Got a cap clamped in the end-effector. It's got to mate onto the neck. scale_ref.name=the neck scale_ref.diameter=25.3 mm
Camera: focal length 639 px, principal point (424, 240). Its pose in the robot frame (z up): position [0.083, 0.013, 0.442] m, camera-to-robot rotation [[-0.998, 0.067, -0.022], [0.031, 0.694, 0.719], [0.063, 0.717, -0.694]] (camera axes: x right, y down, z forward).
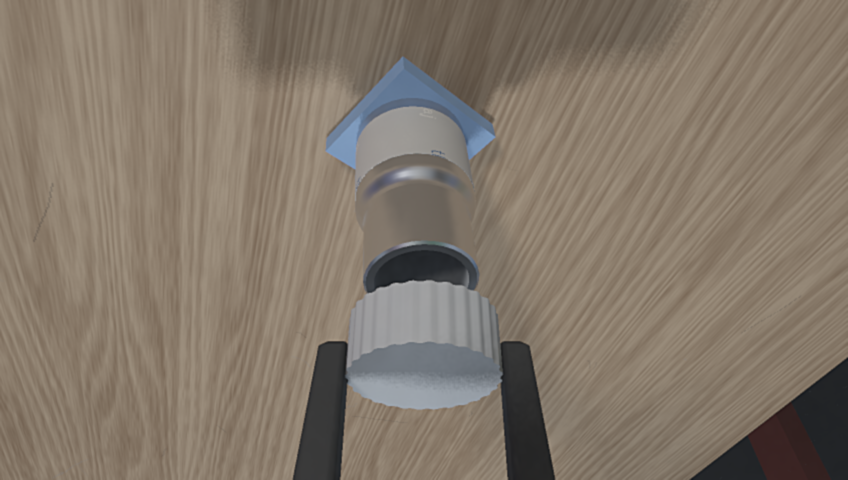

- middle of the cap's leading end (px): (423, 321)
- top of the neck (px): (421, 282)
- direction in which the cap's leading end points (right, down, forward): [0.00, -0.80, 0.60]
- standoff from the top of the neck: 7.4 mm
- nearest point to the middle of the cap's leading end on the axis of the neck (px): (423, 309)
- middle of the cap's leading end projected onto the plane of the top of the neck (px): (421, 294)
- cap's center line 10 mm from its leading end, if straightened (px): (427, 360)
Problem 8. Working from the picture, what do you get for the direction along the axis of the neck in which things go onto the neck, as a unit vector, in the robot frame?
[0.00, 0.00, -1.00]
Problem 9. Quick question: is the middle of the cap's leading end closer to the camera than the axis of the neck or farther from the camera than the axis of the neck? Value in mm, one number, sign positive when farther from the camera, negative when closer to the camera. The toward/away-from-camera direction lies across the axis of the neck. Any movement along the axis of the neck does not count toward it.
3.8
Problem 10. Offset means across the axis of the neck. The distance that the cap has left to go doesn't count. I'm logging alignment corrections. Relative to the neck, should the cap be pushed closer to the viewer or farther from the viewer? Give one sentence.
It should be pushed closer to the viewer.
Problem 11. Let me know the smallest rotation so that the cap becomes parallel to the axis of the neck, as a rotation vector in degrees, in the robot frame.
[7, -4, 0]
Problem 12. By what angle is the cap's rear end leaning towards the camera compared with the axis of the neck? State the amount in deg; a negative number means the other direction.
-6.8
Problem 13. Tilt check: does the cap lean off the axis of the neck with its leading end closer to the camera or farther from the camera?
closer
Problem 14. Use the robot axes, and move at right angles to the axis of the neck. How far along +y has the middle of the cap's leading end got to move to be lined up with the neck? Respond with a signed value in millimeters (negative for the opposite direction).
-3.8
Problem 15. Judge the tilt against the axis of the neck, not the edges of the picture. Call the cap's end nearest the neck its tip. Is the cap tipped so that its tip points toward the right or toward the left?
Its tip points toward the right.
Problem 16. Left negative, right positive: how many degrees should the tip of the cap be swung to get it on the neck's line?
-3.9°
